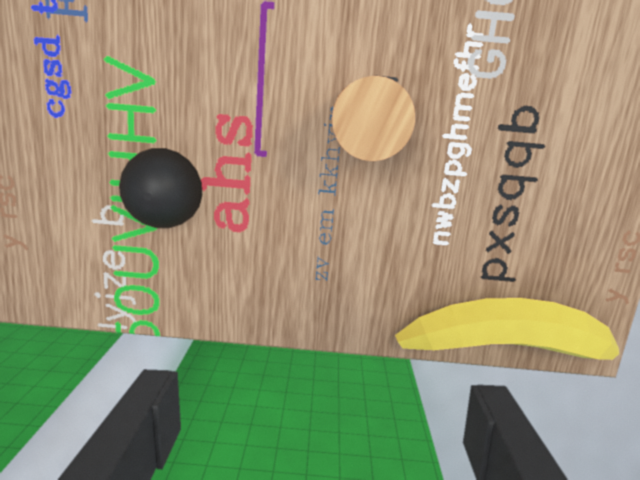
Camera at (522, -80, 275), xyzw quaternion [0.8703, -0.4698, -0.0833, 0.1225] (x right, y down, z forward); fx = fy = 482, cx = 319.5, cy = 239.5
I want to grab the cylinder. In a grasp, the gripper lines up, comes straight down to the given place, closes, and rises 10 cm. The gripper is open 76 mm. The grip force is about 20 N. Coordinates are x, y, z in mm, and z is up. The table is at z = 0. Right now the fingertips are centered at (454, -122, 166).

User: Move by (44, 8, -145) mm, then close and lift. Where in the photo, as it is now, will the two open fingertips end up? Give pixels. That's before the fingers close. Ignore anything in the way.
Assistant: (290, 166) and (434, 171)

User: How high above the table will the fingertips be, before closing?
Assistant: 21 mm

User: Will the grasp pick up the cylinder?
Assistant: No

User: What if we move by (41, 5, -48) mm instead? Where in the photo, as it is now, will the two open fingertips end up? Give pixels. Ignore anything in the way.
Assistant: (268, 219) and (494, 228)

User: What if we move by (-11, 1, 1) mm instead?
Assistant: (156, 430) and (439, 444)

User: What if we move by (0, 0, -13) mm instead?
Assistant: (193, 373) and (454, 385)

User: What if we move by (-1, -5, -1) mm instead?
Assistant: (194, 408) and (475, 421)

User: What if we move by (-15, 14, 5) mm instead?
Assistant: (99, 429) and (391, 443)

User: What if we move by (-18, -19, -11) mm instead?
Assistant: (217, 451) and (469, 463)

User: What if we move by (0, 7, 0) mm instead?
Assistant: (155, 386) and (443, 400)

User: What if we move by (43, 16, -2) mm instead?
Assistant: (208, 236) and (524, 249)
